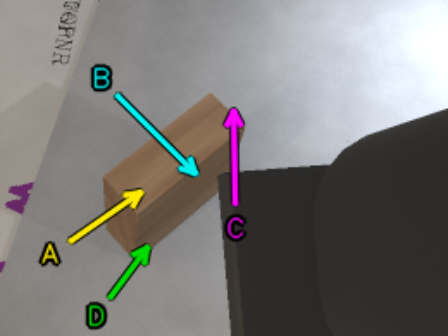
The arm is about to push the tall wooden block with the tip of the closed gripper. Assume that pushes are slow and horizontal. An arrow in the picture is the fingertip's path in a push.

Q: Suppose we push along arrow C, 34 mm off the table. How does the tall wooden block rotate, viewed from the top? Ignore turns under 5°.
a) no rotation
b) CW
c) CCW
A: c
